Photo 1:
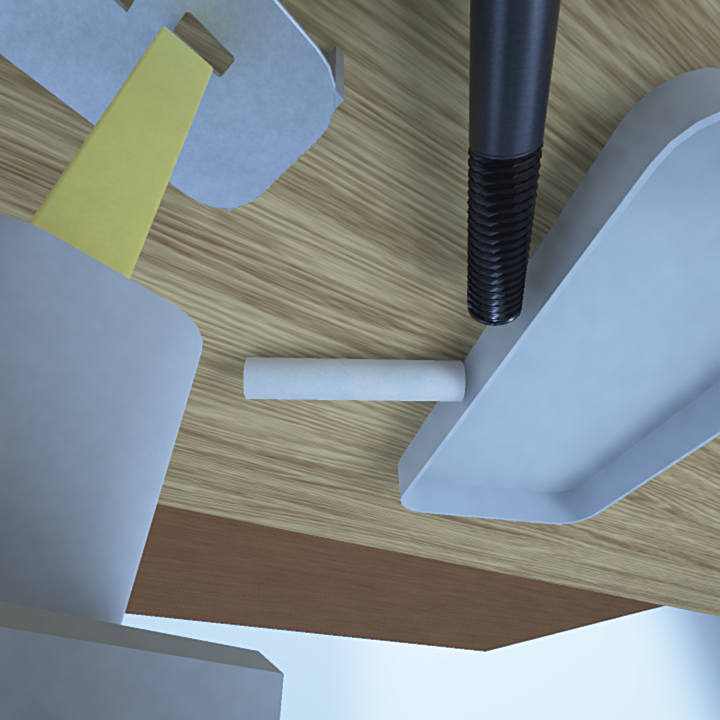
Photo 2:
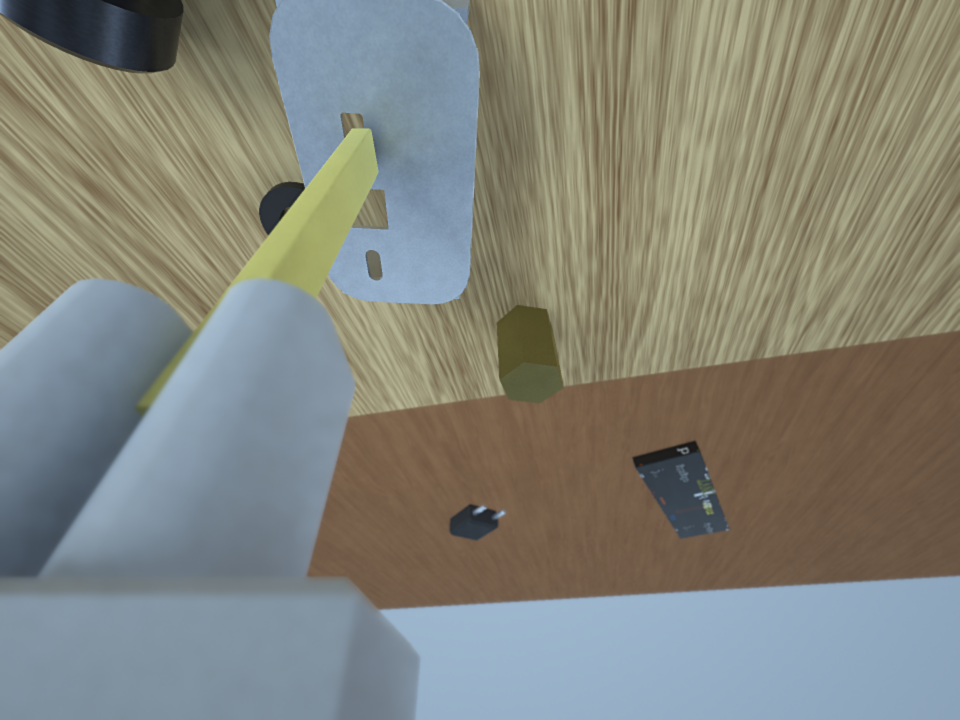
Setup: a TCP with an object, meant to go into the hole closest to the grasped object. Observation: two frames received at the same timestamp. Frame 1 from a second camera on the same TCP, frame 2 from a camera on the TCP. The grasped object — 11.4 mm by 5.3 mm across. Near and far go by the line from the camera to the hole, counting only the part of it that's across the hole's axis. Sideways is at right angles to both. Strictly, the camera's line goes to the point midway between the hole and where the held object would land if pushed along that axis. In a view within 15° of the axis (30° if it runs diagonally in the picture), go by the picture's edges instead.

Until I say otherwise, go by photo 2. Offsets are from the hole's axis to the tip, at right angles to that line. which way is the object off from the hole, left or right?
right

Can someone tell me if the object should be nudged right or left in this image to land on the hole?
It should be nudged left.

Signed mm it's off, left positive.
-3.9 mm

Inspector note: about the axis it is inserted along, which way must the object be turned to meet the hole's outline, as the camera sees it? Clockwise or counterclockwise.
clockwise
